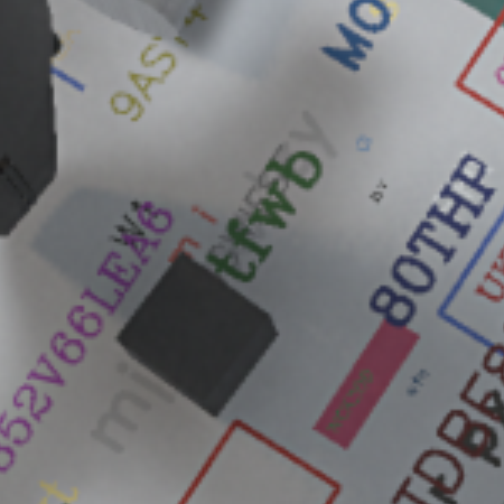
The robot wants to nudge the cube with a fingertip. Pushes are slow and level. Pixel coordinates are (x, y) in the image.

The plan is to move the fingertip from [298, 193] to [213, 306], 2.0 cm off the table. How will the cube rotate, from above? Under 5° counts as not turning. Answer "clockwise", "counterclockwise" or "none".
none
